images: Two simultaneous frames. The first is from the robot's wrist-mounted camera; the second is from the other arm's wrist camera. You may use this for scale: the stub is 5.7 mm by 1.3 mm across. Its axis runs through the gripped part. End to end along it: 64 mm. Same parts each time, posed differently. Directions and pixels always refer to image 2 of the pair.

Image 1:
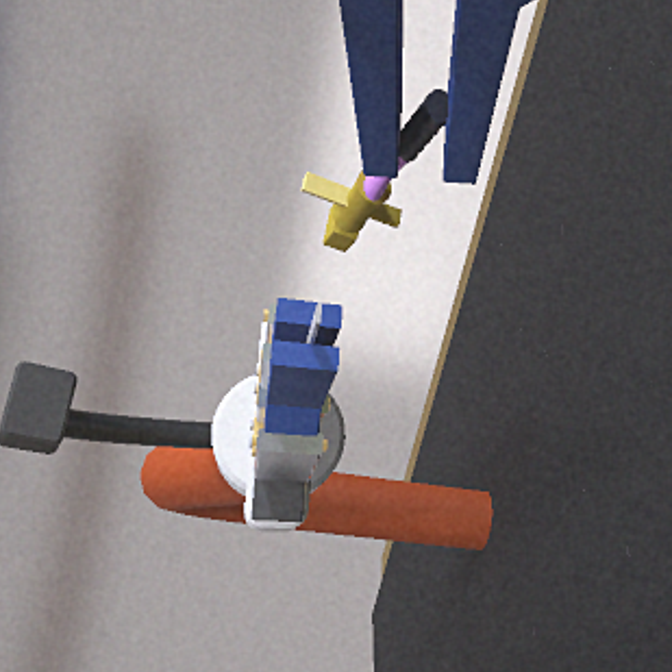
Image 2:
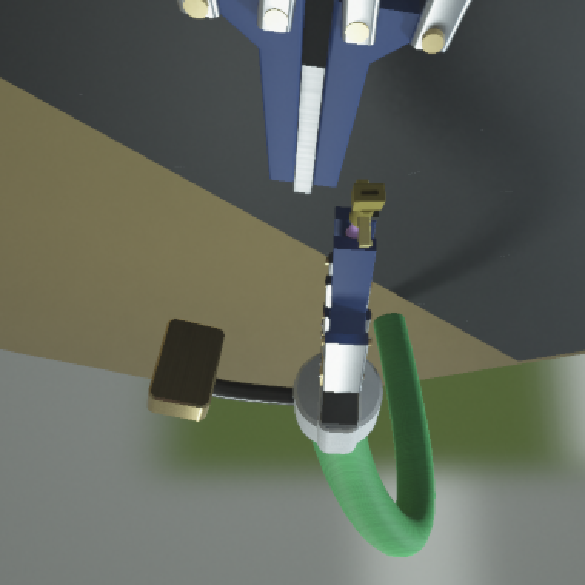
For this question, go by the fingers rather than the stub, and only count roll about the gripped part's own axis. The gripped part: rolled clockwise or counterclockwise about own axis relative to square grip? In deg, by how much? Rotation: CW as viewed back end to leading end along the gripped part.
6.6 degrees clockwise

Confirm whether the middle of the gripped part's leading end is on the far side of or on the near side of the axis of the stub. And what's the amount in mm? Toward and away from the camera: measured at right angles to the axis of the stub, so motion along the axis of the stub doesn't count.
6 mm to the far side

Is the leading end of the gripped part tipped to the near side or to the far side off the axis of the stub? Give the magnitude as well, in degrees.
11.6 degrees to the near side

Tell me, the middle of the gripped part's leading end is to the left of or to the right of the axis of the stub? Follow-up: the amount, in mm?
23 mm right

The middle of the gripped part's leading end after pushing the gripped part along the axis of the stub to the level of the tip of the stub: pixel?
(370, 190)

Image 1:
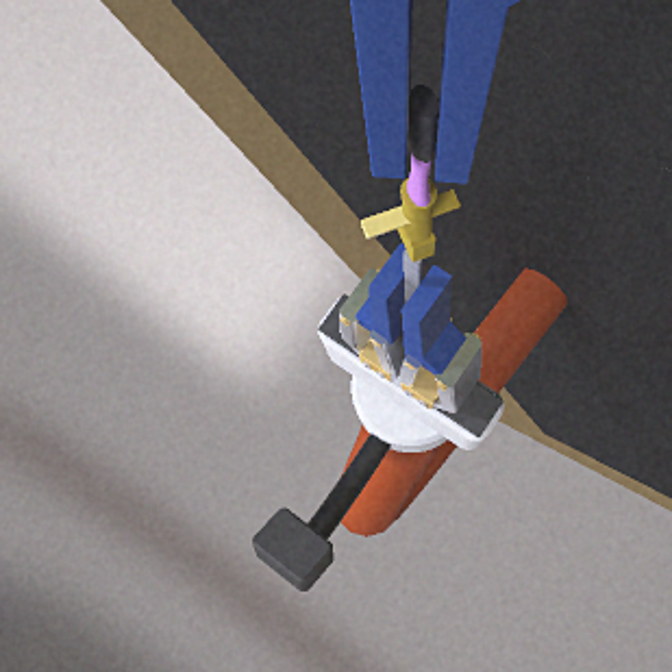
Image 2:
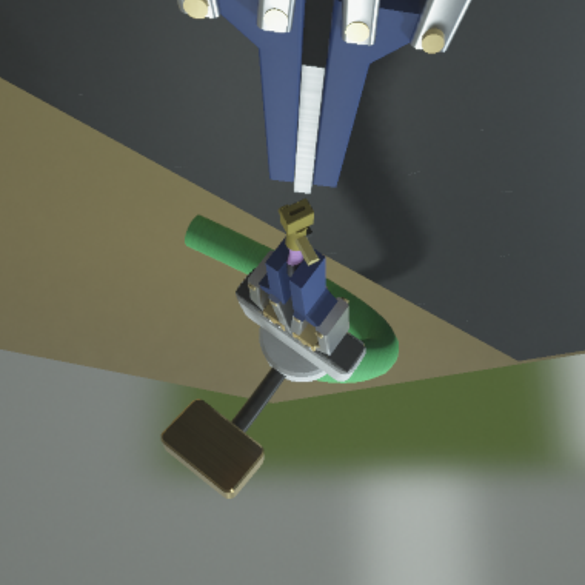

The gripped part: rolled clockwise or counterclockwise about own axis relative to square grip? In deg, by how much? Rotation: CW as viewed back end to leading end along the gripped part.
25.7 degrees counterclockwise

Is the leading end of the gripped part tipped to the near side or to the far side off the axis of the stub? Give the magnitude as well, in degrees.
4.0 degrees to the near side

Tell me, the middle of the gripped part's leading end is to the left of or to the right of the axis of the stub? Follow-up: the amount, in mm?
1 mm left

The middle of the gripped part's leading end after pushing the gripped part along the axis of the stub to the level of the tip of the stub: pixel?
(298, 190)

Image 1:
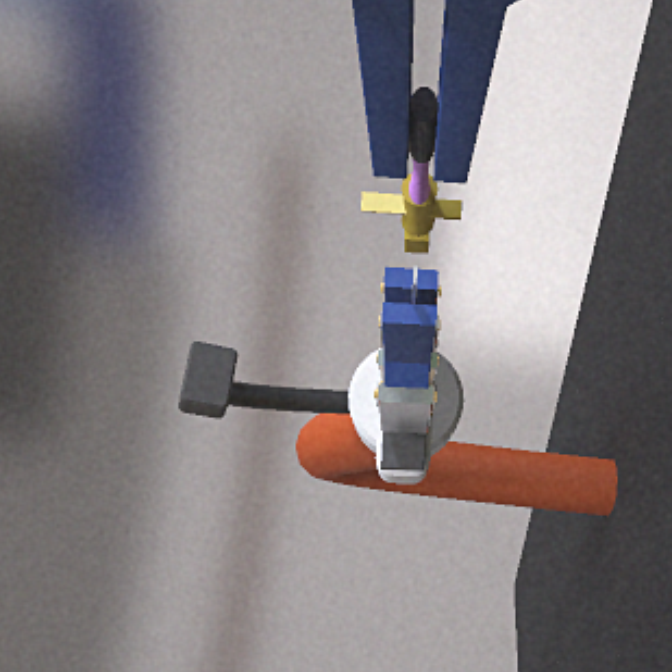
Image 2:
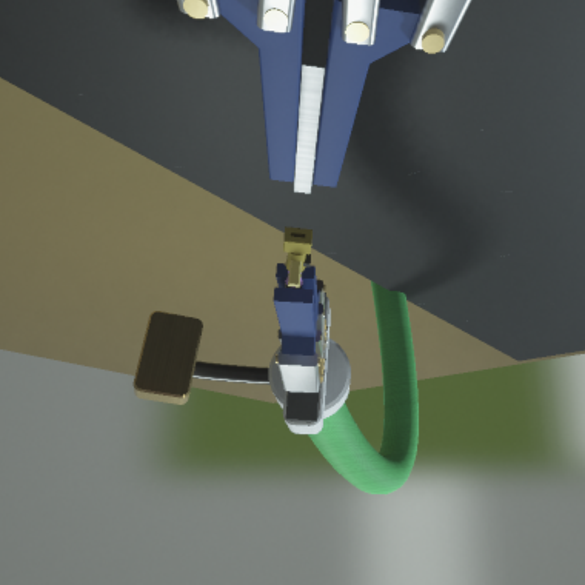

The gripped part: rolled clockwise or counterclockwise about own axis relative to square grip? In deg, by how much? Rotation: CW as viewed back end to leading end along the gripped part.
0.0 degrees

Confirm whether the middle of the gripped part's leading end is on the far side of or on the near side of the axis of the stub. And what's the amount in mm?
0 mm

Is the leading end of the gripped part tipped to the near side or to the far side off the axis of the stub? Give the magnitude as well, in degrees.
0.0 degrees

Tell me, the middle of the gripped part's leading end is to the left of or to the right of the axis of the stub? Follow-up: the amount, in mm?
0 mm

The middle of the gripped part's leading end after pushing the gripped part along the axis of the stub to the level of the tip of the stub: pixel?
(302, 190)
